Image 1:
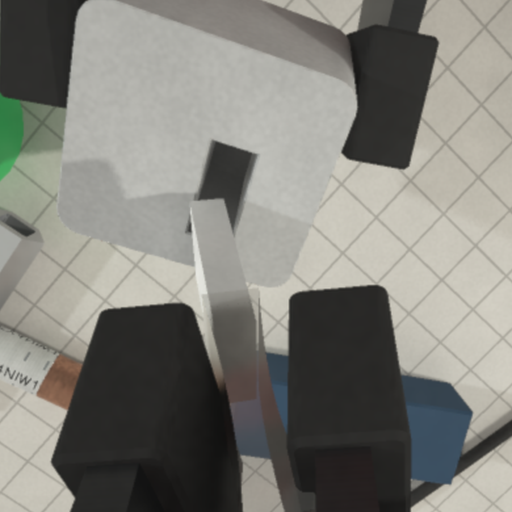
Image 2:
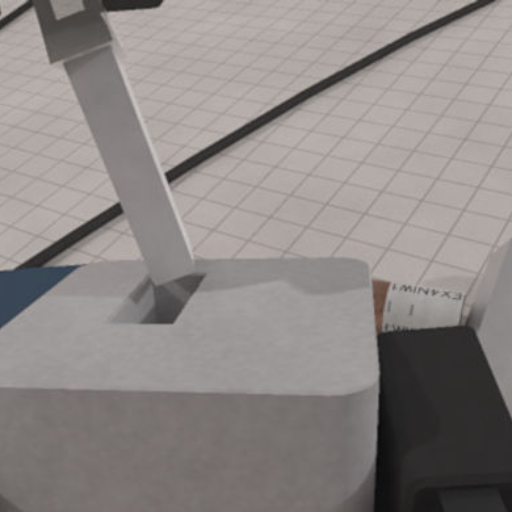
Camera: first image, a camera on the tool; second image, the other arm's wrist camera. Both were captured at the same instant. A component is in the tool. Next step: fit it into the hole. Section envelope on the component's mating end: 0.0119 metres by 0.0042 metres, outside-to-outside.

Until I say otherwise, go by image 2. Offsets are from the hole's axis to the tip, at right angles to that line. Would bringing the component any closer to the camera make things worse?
No
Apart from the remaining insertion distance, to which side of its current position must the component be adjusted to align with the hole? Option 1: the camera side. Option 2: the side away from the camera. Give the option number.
1
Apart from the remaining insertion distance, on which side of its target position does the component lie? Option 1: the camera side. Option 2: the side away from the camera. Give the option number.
2
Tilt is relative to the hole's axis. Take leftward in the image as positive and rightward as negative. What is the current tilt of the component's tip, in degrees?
-15°
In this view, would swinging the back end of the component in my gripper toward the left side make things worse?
Yes
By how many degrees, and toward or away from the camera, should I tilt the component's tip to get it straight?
5 degrees, away from the camera.
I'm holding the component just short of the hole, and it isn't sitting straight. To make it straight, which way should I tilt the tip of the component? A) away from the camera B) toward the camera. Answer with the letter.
A
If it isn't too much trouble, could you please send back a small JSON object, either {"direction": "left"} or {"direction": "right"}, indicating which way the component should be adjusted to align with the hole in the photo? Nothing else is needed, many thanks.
{"direction": "left"}
